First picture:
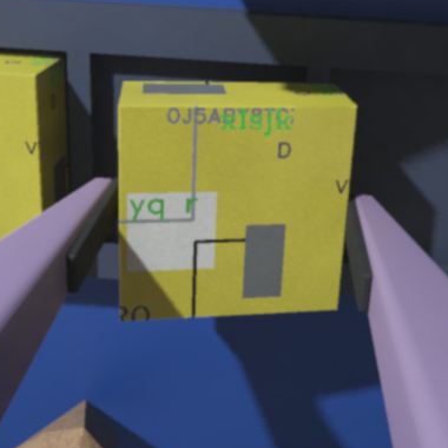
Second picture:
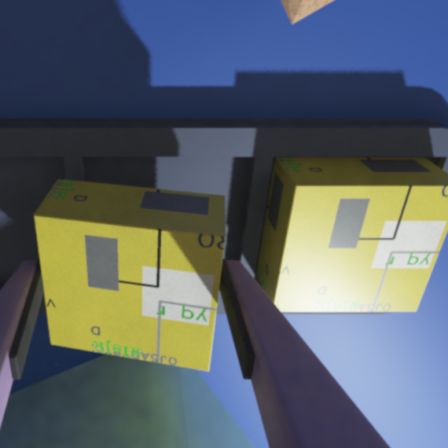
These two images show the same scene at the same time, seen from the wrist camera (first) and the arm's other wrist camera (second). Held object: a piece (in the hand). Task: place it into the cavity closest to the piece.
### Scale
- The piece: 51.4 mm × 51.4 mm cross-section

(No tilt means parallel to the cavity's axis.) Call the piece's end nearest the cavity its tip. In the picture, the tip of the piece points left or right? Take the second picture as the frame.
right

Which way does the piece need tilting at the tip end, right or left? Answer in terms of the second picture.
Left
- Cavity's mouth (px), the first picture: (195, 161)
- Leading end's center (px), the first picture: (227, 179)
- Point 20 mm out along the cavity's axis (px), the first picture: (184, 193)
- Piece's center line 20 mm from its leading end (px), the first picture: (236, 215)
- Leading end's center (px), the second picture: (138, 252)
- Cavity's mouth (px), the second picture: (165, 229)
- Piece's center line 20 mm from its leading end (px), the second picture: (126, 297)
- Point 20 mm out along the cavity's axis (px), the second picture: (170, 266)
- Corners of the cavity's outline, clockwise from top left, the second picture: (81, 156), (255, 156), (236, 290), (89, 290)
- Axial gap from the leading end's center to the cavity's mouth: 12.5 mm
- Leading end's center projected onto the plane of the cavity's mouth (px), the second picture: (138, 230)
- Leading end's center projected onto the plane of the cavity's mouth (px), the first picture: (231, 160)
